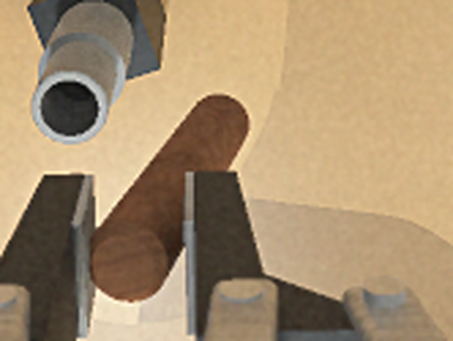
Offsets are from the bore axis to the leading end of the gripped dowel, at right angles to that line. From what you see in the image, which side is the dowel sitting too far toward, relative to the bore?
The right
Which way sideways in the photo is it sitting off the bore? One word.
right
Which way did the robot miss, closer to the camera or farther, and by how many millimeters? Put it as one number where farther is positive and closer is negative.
-6.8 mm
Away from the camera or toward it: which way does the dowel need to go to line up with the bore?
away
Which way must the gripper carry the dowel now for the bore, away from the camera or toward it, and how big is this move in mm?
Away from the camera, 6.8 mm.
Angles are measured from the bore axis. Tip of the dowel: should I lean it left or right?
Left.
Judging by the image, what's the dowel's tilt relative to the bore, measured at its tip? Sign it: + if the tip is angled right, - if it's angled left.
12.4°
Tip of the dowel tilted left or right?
Right
